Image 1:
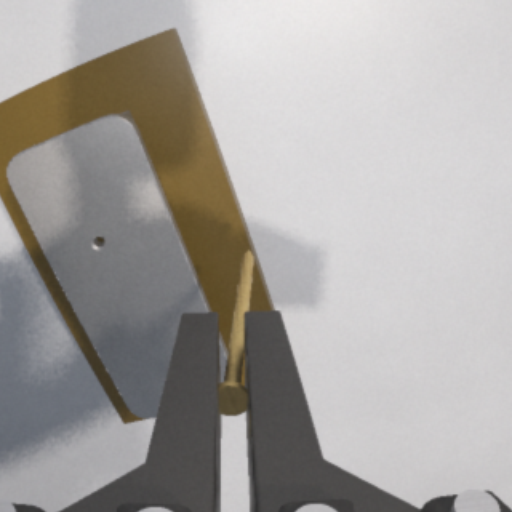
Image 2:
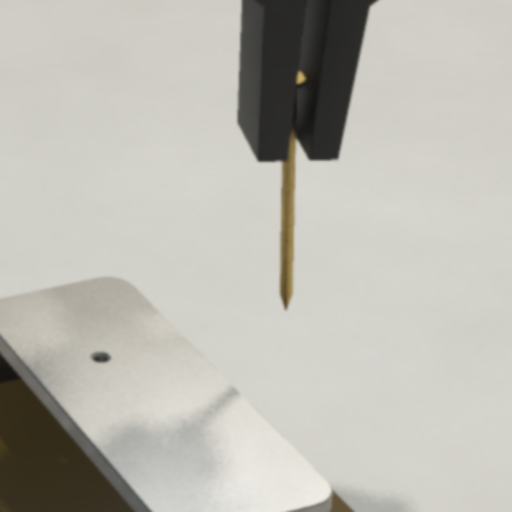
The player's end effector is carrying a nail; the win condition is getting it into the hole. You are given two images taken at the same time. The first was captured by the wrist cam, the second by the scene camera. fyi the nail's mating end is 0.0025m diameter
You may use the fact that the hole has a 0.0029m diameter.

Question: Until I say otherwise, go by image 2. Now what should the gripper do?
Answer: Swing the nail's tail end 4° right, pivoting on its tip. Shift the nail 34 mm left and 10 mm closer to the camera. Then guide it straight in.
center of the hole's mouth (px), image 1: (98, 242)
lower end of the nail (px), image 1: (248, 251)
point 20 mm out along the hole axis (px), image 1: (76, 282)
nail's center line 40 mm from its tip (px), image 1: (235, 361)
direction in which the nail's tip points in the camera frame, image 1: [0.12, -0.53, 0.84]
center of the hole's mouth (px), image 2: (100, 357)
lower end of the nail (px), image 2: (285, 310)
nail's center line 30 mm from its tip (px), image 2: (288, 171)
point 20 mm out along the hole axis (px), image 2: (106, 266)
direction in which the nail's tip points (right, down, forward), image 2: [0.06, 0.87, 0.49]
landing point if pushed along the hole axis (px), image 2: (282, 346)
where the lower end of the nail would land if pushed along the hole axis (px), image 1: (247, 236)
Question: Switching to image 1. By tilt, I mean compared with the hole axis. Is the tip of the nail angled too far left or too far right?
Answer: Too far right
